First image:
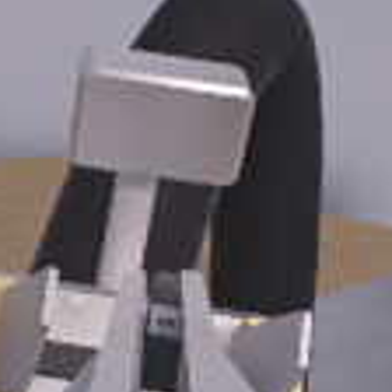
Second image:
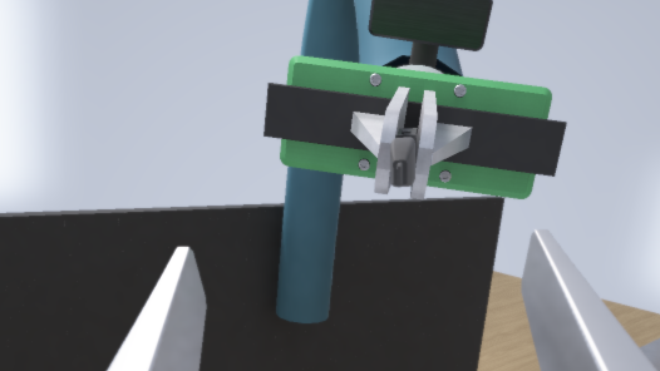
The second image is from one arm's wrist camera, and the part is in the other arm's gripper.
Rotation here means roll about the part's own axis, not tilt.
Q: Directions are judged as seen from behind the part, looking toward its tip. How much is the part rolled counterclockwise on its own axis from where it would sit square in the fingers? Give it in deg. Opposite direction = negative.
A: -10

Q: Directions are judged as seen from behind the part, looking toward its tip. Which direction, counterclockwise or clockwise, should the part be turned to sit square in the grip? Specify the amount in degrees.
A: 10° counterclockwise

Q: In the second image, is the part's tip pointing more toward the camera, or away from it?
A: toward
